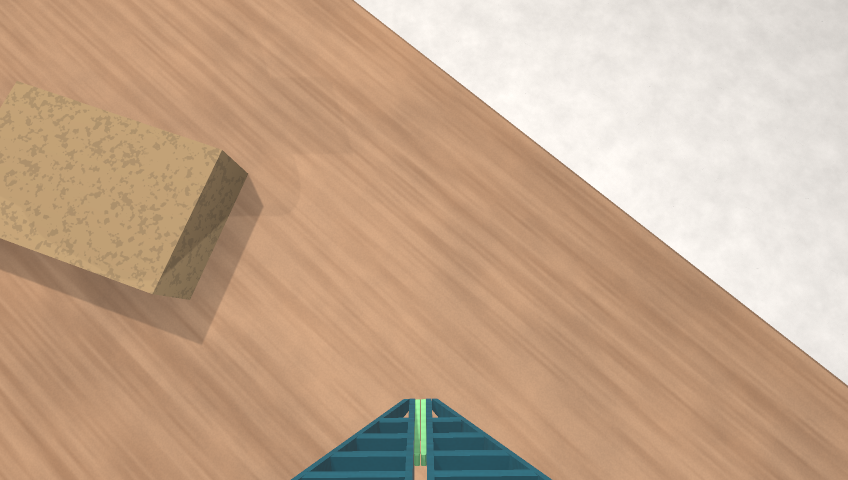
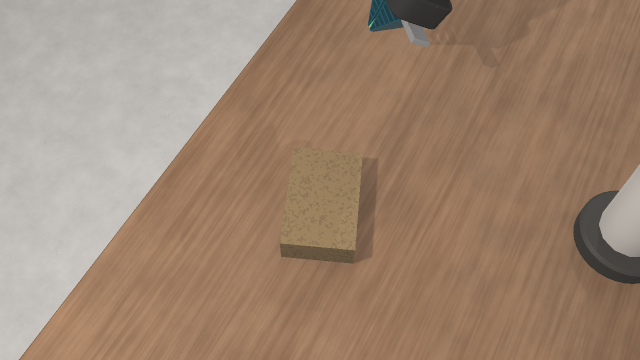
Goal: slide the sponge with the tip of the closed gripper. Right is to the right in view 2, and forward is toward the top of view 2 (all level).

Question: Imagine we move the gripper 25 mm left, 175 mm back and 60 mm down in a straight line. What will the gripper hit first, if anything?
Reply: The sponge
